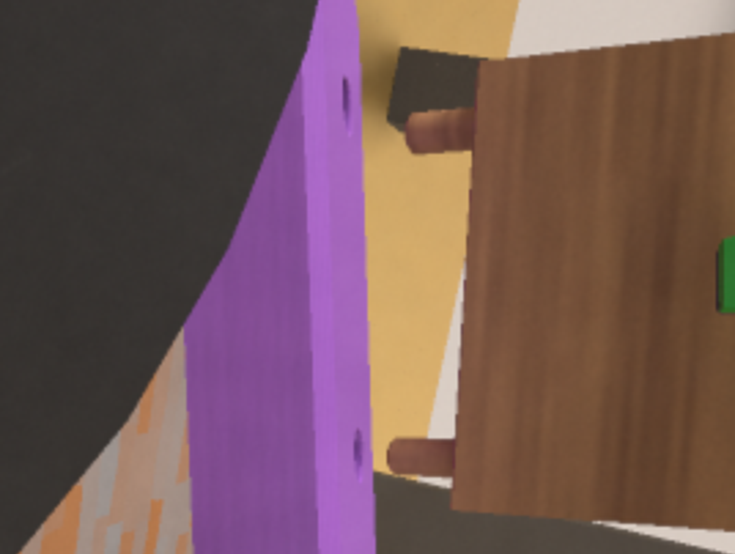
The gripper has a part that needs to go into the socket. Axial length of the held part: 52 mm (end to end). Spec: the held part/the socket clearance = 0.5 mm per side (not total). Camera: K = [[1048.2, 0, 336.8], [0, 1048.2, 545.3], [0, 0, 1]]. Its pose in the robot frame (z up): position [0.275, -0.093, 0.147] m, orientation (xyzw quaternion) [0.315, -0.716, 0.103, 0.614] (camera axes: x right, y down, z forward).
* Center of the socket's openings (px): [353, 282]
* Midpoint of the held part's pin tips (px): [400, 297]
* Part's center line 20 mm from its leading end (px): [554, 295]
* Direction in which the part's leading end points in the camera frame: [-0.90, -0.09, 0.43]
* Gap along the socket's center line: 3.8 mm
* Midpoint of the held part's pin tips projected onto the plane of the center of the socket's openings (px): [371, 299]
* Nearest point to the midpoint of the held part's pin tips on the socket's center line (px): [385, 280]
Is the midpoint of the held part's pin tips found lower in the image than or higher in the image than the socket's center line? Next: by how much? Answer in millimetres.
2.2 mm lower
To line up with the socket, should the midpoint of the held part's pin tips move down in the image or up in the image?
Up
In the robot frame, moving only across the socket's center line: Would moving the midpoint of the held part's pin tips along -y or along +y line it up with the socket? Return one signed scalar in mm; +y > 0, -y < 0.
+8.3
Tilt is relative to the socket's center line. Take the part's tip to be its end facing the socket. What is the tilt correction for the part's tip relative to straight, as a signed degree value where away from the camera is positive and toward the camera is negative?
-14.8°
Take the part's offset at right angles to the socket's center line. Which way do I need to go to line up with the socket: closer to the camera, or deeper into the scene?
Closer to the camera.
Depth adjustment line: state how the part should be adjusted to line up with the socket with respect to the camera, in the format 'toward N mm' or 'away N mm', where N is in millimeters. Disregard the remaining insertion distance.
toward 12.7 mm
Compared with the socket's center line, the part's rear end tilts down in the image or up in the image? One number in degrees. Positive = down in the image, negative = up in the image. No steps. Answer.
+2.8
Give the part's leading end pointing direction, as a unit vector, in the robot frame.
[-0.25, 0.00, -0.97]
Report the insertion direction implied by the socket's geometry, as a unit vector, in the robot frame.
[-0.13, 0.23, -0.96]
